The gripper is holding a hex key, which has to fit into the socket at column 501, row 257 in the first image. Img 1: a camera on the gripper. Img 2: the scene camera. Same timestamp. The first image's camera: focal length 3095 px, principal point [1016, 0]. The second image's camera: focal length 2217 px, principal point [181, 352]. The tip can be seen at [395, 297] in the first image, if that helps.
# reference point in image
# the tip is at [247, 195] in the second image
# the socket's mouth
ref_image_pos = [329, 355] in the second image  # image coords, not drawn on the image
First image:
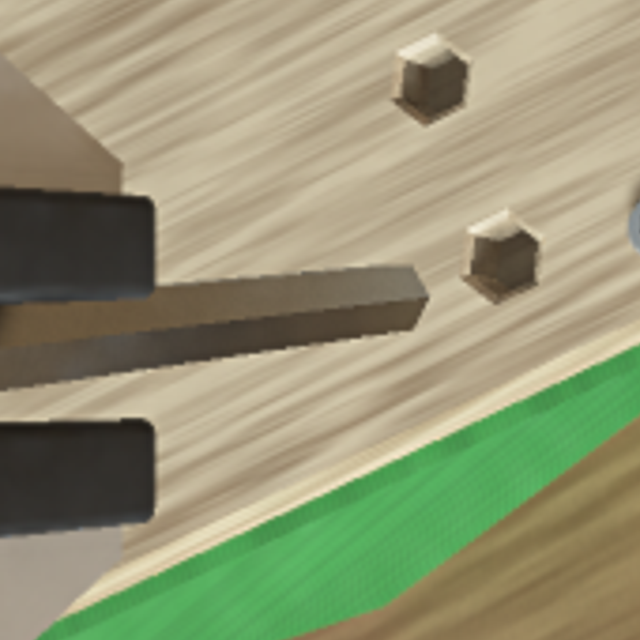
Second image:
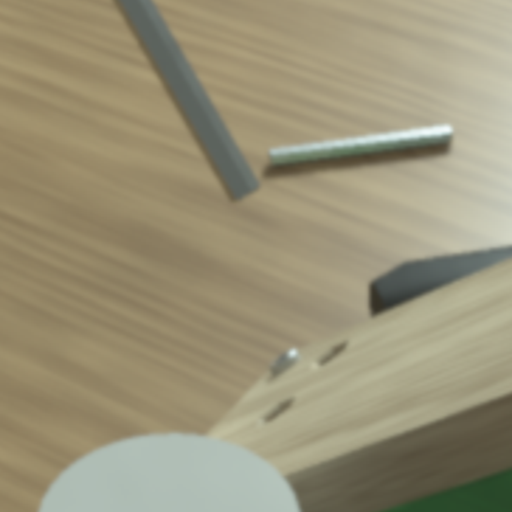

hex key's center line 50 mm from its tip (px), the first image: [46, 338]
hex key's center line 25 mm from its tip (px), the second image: [159, 46]
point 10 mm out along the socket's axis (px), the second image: [290, 300]
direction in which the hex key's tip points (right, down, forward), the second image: [0.51, 0.86, 0.09]
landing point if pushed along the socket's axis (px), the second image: [345, 336]
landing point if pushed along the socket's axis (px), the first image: [532, 319]

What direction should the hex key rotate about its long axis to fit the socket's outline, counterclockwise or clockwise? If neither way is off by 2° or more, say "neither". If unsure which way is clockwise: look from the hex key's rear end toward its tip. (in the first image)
counterclockwise

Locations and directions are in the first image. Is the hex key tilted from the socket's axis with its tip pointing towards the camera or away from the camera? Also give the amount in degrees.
away, 4°

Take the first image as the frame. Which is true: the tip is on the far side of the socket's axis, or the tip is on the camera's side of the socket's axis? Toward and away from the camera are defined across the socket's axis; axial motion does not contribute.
camera's side

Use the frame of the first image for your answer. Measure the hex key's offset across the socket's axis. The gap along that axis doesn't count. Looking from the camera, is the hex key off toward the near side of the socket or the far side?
Near side
